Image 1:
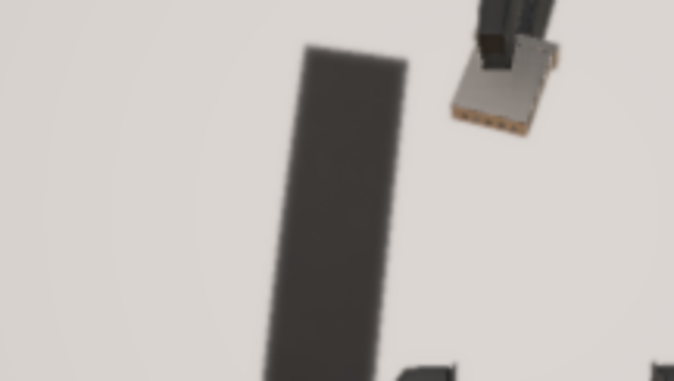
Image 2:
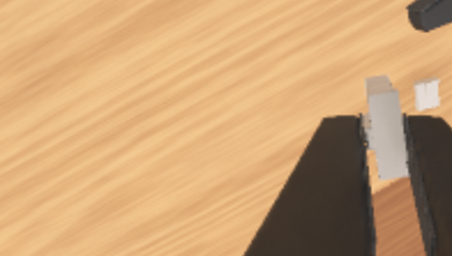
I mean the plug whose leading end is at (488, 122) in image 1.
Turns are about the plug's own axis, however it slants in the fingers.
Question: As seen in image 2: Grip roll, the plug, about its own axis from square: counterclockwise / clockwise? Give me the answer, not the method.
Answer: Counterclockwise
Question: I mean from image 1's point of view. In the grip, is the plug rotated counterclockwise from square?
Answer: No
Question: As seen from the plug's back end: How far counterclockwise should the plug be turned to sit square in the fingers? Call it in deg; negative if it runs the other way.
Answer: -9
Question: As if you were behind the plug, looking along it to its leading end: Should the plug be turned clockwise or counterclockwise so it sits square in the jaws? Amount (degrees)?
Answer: Clockwise, 9°
